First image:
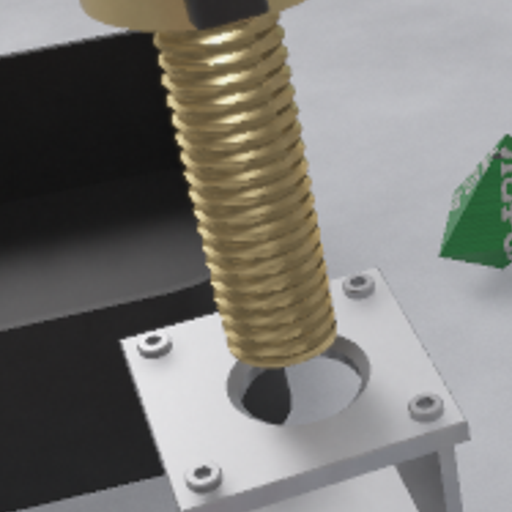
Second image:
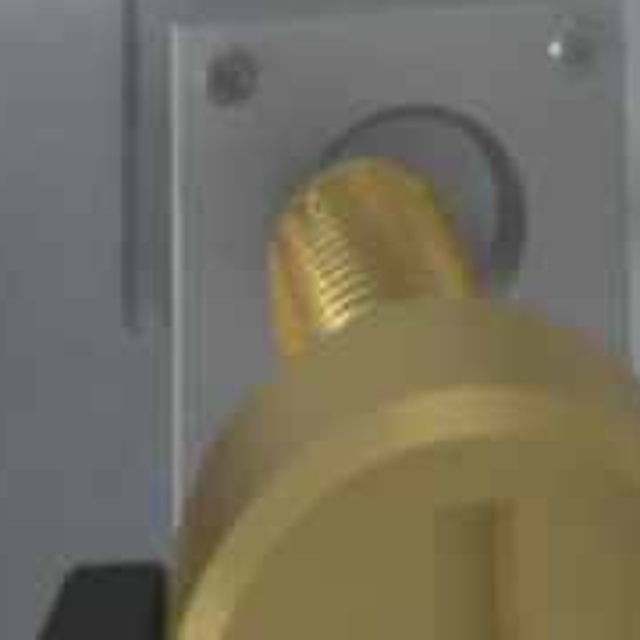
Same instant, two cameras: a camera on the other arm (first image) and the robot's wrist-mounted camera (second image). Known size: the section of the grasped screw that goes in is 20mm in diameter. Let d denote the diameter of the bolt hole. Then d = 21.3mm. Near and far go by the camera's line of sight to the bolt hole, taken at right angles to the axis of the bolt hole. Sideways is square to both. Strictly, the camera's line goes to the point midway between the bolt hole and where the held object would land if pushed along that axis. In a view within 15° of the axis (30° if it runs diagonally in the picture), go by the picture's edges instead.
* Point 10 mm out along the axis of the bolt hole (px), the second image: (433, 267)
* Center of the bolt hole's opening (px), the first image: (298, 376)
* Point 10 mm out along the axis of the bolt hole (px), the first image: (288, 332)
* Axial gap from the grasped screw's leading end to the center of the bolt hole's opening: 4 mm
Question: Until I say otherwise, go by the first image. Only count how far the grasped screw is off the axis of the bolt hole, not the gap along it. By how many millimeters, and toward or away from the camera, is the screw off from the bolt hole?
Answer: 6 mm away from the camera.
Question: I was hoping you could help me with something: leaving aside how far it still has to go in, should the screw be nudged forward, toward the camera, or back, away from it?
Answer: forward
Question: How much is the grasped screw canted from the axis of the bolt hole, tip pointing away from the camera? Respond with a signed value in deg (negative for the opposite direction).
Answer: -7
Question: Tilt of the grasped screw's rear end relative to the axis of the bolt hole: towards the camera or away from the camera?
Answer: Away
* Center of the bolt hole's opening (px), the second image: (411, 230)
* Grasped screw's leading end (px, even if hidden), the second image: (365, 255)
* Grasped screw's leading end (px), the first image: (283, 339)
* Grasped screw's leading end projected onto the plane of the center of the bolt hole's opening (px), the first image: (287, 358)
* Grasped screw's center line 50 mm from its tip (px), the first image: (226, 68)
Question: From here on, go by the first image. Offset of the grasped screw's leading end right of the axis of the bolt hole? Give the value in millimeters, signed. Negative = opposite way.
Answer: -1
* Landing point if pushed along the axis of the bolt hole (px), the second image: (357, 239)
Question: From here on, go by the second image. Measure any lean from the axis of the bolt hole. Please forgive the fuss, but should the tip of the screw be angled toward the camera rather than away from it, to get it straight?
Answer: Yes
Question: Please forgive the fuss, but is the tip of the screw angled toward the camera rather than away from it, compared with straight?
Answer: No
